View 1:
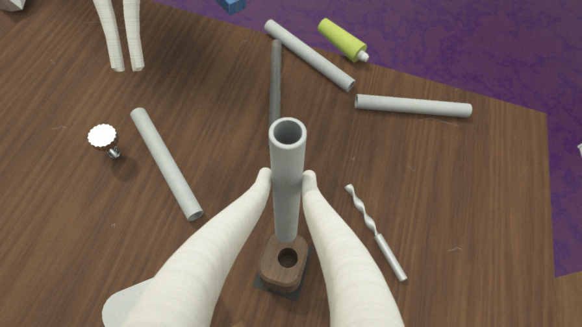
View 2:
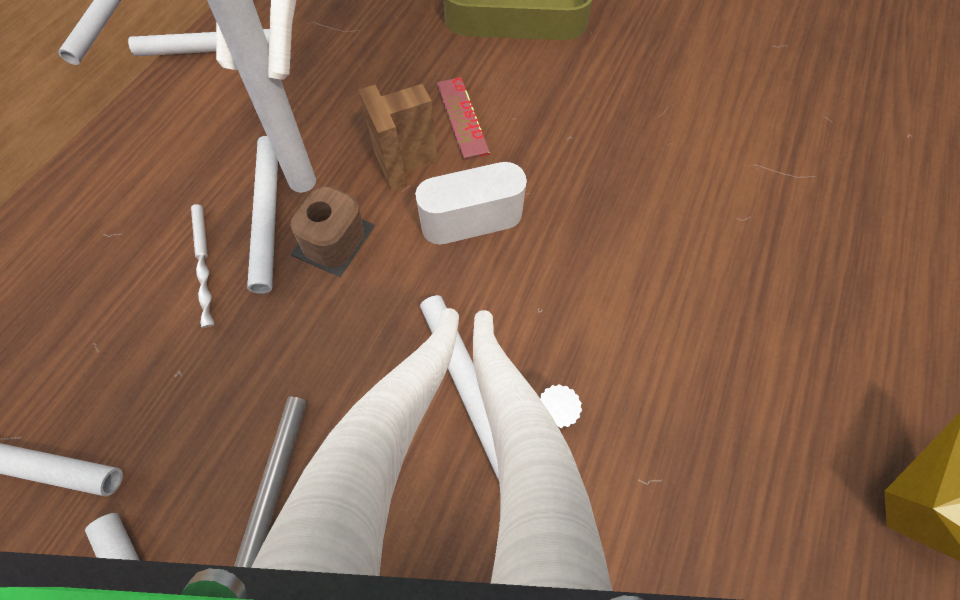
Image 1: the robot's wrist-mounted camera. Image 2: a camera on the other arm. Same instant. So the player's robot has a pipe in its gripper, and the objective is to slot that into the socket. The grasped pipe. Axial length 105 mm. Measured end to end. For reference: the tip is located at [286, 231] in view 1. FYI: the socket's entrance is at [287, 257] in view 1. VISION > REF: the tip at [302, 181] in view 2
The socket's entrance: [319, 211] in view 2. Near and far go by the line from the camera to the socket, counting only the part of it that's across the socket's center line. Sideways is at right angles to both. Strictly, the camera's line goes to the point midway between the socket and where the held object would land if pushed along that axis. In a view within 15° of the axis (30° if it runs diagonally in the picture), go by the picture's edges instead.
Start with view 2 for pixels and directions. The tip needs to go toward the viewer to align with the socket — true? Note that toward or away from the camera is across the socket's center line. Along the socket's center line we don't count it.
No
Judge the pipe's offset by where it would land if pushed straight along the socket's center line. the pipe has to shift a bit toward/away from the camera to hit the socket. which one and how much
away, 6 mm
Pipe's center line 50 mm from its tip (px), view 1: [286, 197]
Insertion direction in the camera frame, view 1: [-0.02, 0.48, 0.88]
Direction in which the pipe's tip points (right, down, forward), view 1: [-0.02, 0.48, 0.88]
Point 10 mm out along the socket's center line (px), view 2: [314, 200]
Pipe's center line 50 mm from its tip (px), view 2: [270, 100]
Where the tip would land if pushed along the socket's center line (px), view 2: [318, 221]
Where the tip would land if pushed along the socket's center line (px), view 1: [285, 248]
